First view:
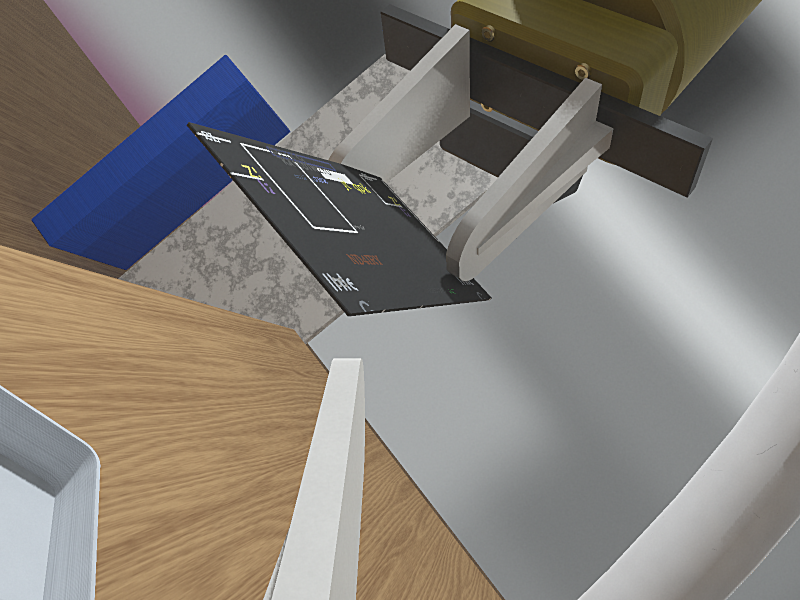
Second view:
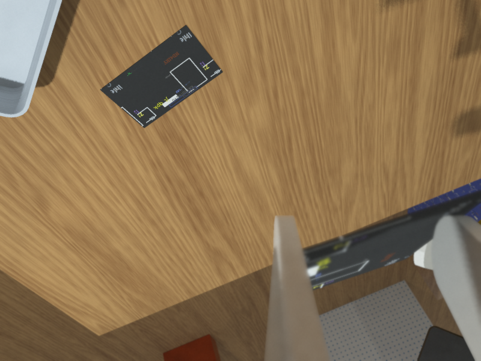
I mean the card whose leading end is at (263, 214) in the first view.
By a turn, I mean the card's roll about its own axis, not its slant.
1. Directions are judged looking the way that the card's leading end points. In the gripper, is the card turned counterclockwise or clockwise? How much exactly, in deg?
counterclockwise, 17°
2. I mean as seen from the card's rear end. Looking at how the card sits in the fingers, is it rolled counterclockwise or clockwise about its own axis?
counterclockwise
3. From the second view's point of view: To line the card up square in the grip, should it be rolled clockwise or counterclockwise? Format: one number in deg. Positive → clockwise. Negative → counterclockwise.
17
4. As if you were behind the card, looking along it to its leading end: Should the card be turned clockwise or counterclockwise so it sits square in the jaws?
clockwise
